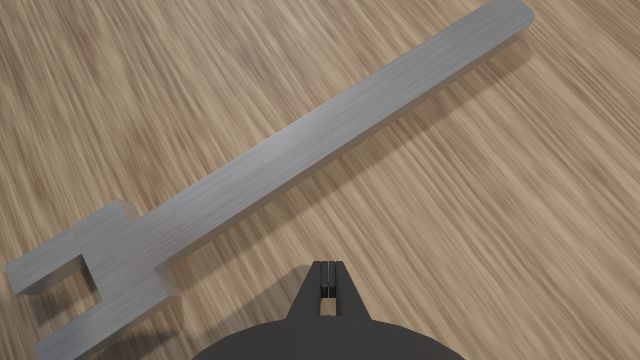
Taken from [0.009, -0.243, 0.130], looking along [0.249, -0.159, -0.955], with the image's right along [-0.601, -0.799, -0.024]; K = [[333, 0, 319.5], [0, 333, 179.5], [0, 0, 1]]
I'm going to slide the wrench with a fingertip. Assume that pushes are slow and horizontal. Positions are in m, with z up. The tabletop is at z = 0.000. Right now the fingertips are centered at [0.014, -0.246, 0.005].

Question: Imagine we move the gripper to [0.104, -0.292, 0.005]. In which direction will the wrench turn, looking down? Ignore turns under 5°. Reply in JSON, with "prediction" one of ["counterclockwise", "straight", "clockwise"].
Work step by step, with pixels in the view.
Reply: The push goes from [328, 266] to [288, 38].
In the view, it goes mostly up.
The center of mass is at [285, 160].
The push's line passes right of the center of mass.
Pushing up, right of the center of mass, turns it counterclockwise.
Answer: {"prediction": "counterclockwise"}
